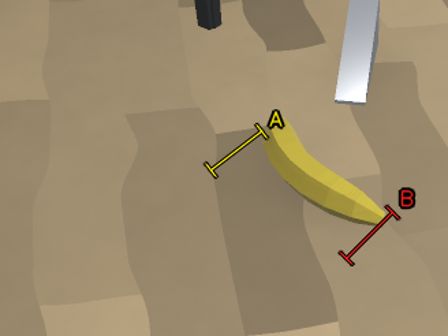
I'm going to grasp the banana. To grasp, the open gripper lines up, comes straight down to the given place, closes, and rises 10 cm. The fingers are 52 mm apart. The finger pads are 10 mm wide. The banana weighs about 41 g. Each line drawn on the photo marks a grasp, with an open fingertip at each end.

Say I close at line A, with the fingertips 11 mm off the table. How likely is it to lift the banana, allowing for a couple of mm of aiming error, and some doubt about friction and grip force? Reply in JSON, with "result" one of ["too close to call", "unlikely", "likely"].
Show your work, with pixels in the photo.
Open fingertips: (210, 170) and (261, 131)
Way in: a finger hits the banana at (271, 122).
Answer: {"result": "unlikely"}
